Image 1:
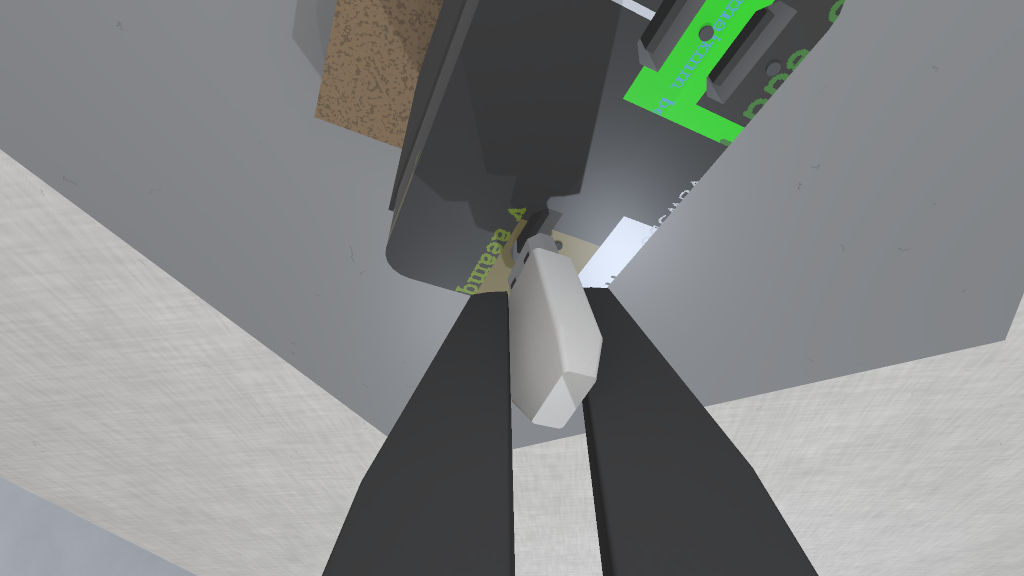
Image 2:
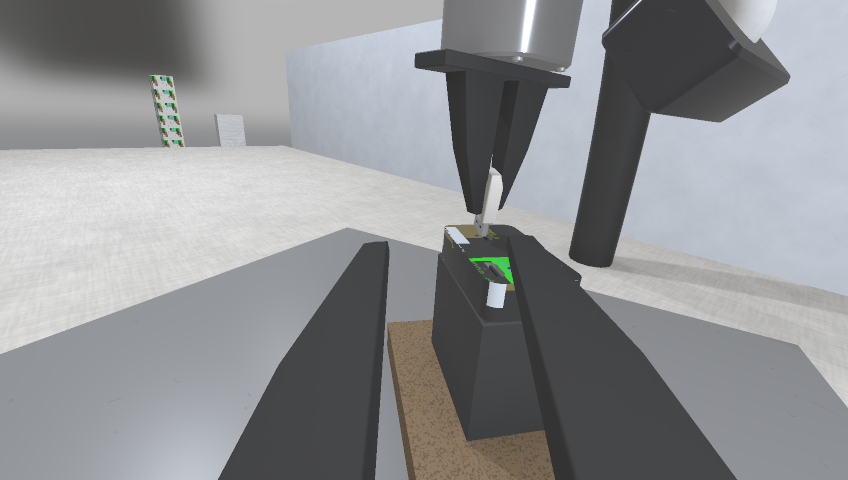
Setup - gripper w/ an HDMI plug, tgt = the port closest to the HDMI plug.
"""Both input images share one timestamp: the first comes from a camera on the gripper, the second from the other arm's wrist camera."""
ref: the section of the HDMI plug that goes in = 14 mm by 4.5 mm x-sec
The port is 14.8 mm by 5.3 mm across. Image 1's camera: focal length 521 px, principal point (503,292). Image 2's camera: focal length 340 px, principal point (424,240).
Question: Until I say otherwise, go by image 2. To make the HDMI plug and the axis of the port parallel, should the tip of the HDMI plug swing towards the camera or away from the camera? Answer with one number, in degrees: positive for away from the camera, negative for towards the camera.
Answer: -11

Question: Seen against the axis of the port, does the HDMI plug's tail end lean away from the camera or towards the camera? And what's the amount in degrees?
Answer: 11° towards

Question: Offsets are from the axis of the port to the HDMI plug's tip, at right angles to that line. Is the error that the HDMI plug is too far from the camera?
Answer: Yes

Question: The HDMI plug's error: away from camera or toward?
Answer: Away from the camera.

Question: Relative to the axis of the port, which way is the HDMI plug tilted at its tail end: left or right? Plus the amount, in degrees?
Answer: 4° right

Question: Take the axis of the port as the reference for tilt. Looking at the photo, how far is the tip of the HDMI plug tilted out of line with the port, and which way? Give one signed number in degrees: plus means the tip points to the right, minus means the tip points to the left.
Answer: -4°
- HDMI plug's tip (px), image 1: (527,261)
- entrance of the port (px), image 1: (532,237)
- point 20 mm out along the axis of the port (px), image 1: (538,316)
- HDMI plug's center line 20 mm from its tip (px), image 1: (544,326)
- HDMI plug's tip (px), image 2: (480,230)
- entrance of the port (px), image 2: (485,235)
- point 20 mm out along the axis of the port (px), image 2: (489,202)
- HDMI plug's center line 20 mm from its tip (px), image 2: (487,199)
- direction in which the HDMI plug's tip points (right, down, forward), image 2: [-0.09, 0.84, 0.53]
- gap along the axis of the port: 1.6 mm
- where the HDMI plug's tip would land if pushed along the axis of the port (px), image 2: (480,232)
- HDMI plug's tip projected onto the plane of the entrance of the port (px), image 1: (526,256)

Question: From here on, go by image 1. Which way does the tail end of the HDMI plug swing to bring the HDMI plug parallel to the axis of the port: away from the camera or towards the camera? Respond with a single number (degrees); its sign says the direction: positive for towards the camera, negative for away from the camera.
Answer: -10

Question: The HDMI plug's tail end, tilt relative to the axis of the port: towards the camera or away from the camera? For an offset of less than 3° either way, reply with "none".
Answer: towards

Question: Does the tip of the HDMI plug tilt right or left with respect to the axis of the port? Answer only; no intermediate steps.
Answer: left

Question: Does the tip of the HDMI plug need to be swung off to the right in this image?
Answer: Yes.

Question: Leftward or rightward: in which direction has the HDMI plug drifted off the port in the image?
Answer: Leftward
